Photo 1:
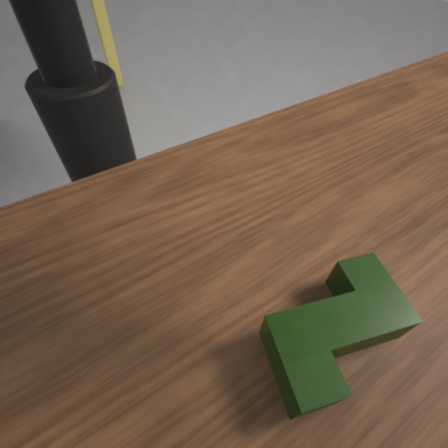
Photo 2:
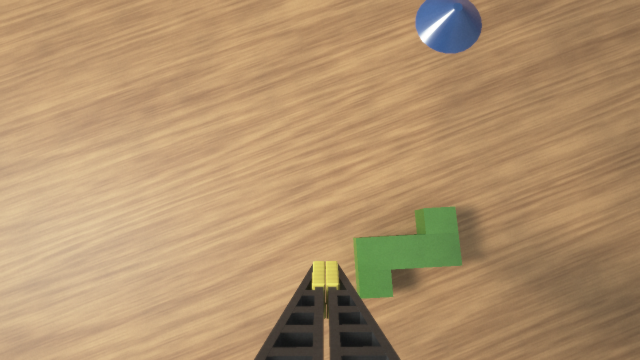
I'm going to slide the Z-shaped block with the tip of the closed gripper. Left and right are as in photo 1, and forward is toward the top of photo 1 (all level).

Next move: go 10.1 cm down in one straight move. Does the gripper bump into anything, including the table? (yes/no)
no
